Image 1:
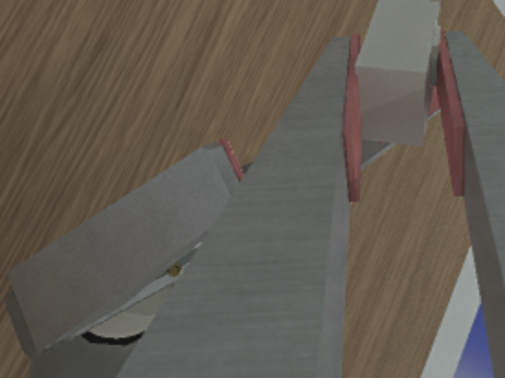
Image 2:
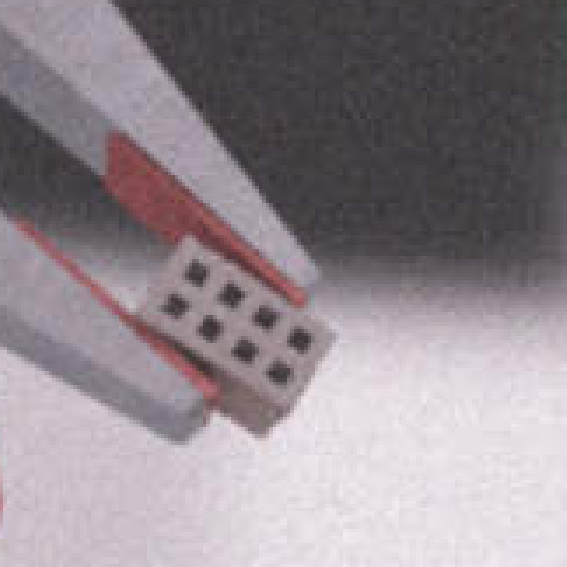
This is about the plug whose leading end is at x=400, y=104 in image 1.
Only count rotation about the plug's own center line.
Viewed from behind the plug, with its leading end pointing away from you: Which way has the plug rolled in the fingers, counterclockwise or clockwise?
clockwise
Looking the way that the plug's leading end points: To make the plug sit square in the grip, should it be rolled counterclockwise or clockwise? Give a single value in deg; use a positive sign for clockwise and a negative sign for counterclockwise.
-11
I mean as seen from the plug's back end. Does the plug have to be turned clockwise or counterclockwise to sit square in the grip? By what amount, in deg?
counterclockwise, 11°
